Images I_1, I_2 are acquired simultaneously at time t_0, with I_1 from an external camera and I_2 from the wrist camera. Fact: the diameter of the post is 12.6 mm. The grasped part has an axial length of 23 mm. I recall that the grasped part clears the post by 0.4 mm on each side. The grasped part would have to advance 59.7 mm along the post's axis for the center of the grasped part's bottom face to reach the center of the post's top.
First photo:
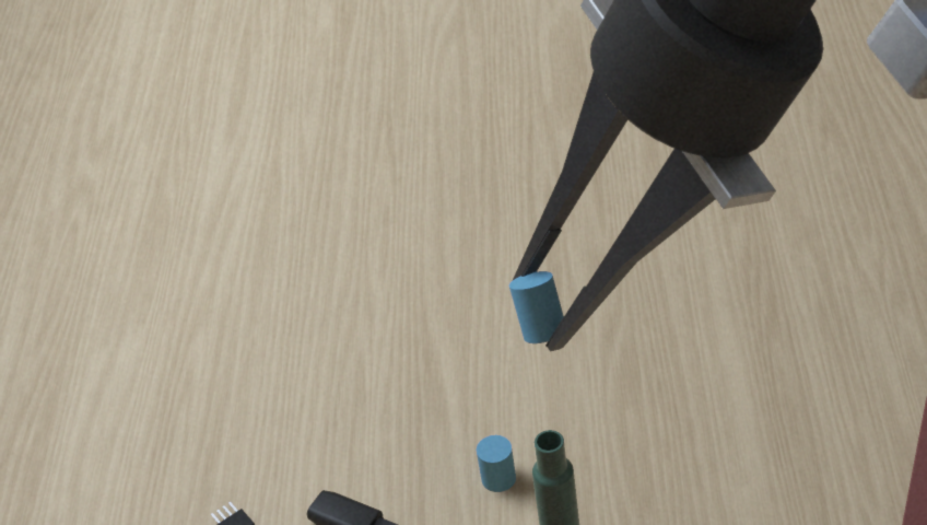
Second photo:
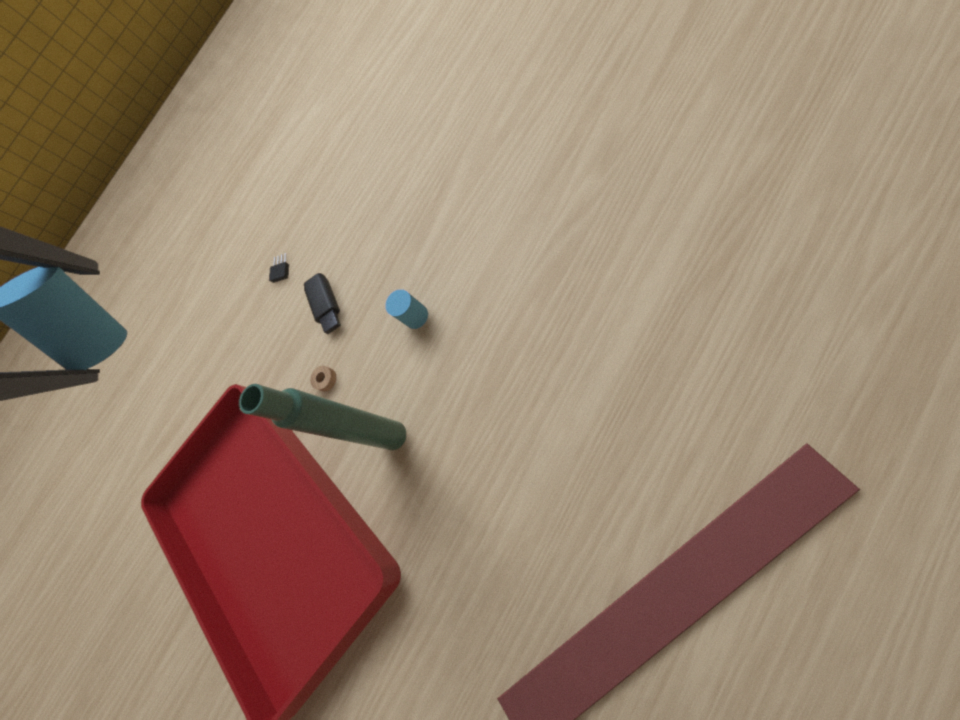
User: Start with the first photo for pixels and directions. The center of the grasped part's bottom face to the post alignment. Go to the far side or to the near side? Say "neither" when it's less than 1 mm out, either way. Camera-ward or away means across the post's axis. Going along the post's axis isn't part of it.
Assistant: Near side

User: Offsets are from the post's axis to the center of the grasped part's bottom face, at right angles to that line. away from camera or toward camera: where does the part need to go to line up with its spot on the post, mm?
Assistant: toward camera, 3.6 mm

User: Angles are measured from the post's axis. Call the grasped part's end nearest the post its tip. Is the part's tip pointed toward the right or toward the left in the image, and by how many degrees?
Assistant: Toward the right, 7.9°

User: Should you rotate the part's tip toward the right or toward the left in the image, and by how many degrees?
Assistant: Toward the left, 7.9°

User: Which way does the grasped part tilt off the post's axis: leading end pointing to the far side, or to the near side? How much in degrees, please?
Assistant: 24.7° to the near side

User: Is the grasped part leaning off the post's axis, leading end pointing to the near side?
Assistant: Yes
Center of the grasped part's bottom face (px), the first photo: [545, 334]
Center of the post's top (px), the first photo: [549, 441]
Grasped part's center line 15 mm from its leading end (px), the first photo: [536, 299]
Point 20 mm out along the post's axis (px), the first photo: [545, 409]
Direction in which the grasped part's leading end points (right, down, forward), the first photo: [0.26, 0.92, 0.29]
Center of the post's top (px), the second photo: [250, 398]
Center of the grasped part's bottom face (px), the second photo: [97, 349]
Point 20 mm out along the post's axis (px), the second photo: [206, 387]
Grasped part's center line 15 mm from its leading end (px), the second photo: [51, 310]
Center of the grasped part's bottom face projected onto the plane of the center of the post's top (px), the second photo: [261, 394]
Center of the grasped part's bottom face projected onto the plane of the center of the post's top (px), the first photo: [557, 433]
